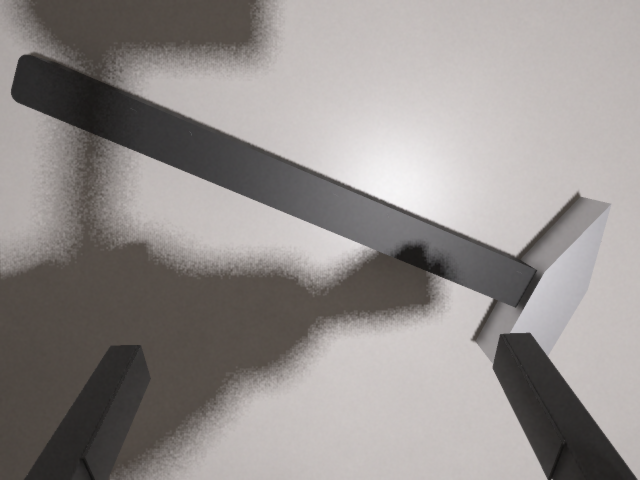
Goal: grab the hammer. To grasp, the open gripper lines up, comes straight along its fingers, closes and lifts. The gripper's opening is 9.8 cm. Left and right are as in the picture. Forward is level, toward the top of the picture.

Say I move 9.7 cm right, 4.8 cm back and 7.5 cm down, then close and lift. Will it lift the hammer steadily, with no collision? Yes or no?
No

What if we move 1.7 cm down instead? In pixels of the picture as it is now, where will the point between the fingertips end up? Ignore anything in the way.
(320, 330)

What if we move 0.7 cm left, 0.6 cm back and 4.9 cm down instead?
(302, 307)

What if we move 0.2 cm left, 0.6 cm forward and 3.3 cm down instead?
(313, 294)
